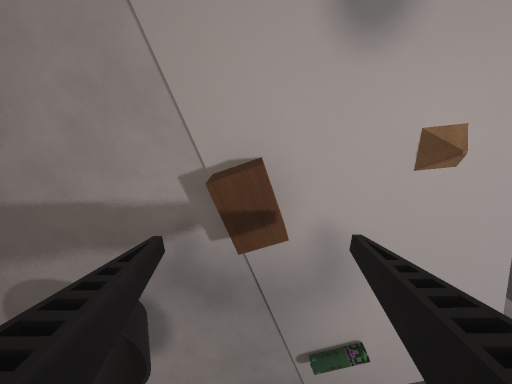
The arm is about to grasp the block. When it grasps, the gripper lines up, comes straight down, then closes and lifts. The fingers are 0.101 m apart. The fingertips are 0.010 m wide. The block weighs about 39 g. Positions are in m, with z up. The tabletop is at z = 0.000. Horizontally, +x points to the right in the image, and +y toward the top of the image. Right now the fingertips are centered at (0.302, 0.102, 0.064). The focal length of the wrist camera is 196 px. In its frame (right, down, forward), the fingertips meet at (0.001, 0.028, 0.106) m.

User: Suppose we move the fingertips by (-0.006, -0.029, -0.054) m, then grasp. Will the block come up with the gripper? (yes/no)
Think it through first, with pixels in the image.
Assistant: Open fingertips: (190, 233) and (308, 232)
Their height above the table: 0.010 m
Way in: clear.
The fingers overlap it by 0.014 m from their tips.
Width at the pads: 0.043 m
Once gripped, the pads press on it about 5° from head-on.
Weight: about 39 g
Center of mass: (249, 206), 0.027 m horizontally from the middle of where it's gripped
The pads can hold that.
Answer: yes
